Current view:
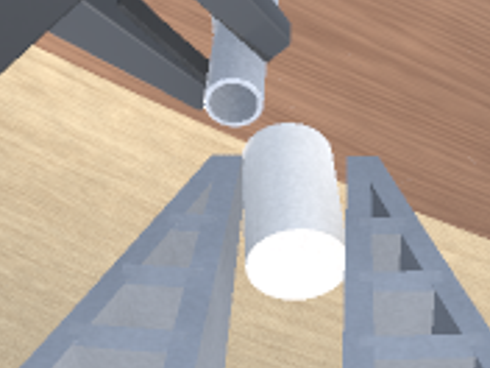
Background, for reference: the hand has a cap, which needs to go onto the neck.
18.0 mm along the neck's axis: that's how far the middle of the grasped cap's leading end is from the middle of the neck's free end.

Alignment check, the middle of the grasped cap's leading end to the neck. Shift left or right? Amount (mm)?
8.9 mm left
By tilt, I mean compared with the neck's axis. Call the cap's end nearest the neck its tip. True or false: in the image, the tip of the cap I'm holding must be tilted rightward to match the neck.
True
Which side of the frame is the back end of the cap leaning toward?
Right
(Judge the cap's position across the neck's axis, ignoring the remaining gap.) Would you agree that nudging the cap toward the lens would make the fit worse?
Yes
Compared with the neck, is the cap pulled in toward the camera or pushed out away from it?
Pulled in
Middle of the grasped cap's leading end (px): (286, 157)
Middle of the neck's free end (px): (233, 103)
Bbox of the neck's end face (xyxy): [203, 78, 263, 127]
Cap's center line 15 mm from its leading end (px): (293, 226)
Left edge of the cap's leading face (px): (241, 156)
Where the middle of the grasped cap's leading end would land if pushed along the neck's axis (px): (288, 88)
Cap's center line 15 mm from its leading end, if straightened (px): (285, 226)
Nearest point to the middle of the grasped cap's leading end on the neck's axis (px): (226, 172)
